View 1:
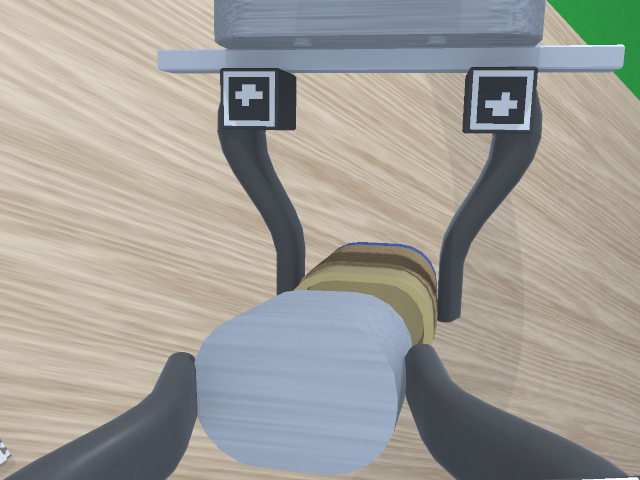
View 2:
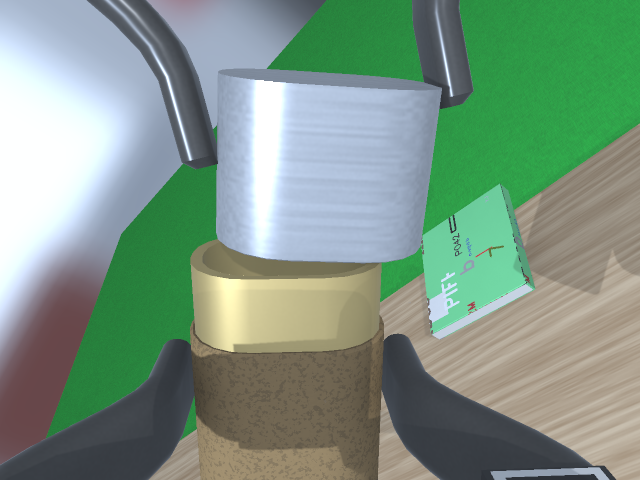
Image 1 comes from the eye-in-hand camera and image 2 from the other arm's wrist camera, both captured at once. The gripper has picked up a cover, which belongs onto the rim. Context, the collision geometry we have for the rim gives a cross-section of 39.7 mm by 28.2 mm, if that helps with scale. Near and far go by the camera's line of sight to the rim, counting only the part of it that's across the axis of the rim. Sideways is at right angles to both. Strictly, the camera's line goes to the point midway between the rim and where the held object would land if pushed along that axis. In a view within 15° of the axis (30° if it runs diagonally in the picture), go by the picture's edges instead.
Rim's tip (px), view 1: [356, 328]
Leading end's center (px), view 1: [328, 352]
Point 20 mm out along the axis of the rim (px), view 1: [345, 350]
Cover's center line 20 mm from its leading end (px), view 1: [307, 375]
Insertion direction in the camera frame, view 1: [0.19, -0.11, 0.98]
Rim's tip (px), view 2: [286, 253]
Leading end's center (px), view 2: [318, 234]
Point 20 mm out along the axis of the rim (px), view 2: [285, 159]
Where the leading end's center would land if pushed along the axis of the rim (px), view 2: [318, 243]
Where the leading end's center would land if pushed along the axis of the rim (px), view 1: [329, 350]
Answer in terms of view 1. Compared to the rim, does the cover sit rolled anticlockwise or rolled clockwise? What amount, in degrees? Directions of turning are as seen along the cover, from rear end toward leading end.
2° anticlockwise
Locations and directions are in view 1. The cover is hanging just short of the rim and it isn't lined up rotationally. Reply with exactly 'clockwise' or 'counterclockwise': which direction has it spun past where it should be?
counterclockwise
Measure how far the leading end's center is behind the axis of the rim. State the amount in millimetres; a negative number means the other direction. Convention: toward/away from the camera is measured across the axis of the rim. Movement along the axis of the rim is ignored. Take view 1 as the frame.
9
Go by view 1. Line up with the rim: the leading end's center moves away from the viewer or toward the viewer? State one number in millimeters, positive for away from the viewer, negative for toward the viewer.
-9
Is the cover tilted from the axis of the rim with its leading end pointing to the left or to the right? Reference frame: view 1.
Right
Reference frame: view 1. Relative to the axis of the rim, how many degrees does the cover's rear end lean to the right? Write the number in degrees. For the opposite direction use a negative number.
-4
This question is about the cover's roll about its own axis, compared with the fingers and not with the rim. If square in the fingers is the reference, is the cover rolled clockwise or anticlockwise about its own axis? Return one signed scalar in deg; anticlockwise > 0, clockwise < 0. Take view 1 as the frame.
-1
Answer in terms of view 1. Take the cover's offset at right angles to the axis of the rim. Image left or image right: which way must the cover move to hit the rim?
Image right
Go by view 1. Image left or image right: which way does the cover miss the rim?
Image left
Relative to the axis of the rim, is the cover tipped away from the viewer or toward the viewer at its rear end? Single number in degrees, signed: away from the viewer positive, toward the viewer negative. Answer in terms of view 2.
-2
